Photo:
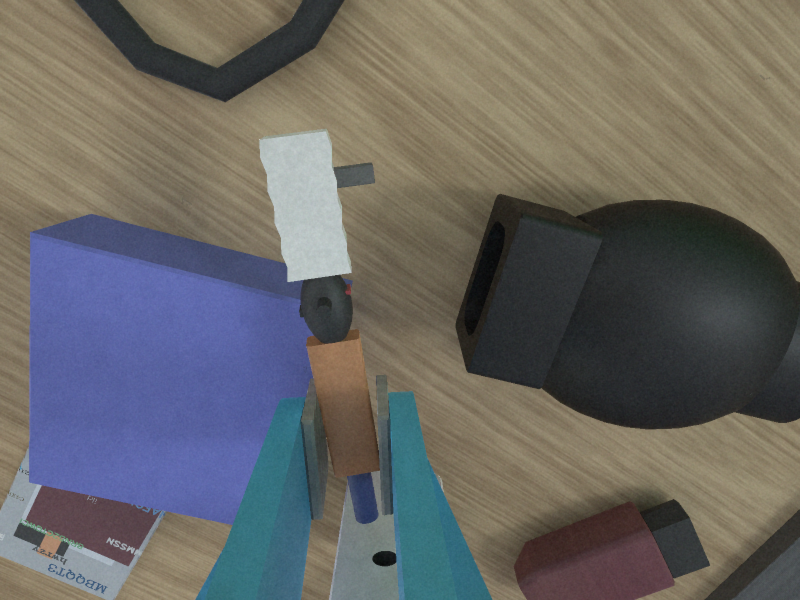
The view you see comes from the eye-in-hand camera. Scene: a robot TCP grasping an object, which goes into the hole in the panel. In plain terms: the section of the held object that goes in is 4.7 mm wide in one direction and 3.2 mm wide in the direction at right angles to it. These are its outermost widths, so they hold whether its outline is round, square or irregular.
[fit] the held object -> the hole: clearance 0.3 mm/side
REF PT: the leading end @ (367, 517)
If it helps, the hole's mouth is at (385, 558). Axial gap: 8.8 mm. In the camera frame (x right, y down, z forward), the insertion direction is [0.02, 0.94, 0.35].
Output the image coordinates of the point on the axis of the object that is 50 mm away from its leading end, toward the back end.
(325, 295)
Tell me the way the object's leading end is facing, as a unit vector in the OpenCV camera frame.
[0.11, 0.91, 0.41]
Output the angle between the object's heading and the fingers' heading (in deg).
86°
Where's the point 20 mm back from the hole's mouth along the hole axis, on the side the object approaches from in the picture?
(382, 480)
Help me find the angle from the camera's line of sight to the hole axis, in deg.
42°
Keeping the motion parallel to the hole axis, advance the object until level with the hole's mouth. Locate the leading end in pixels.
(369, 550)
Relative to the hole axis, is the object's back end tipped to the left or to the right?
left
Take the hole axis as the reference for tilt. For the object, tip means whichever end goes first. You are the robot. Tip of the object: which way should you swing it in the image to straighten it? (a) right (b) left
b
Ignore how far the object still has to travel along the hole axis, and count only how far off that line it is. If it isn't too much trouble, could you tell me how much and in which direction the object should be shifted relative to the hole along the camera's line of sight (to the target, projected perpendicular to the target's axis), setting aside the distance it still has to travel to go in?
2.4 mm toward the camera
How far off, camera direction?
2.4 mm too far from the camera.
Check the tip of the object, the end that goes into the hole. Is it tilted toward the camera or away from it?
Away from it
